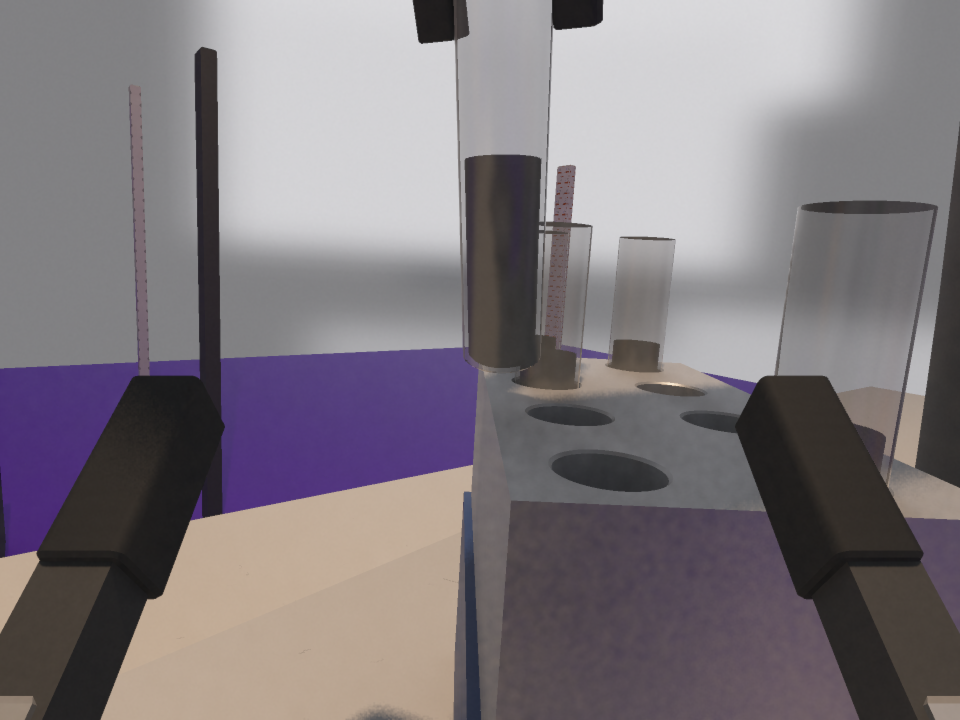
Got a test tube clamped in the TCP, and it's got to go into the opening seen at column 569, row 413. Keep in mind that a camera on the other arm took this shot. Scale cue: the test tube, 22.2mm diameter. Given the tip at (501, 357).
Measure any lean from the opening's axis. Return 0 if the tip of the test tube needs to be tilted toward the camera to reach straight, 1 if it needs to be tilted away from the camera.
0
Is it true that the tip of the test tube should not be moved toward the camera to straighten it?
No
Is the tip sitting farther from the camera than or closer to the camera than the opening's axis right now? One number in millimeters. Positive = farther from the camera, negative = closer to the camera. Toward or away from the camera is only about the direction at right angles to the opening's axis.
+8
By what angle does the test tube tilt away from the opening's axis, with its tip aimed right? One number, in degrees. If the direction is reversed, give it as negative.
+2
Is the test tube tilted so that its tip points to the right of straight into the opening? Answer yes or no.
yes
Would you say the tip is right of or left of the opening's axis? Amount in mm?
Left, 20 mm
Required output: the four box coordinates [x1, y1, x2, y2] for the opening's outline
[527, 403, 612, 425]
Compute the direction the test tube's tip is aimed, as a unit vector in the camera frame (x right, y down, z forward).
[0.01, 0.90, 0.44]
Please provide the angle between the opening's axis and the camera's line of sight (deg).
76°
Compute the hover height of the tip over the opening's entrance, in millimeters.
13 mm
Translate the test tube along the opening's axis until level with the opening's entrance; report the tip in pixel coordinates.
(498, 401)
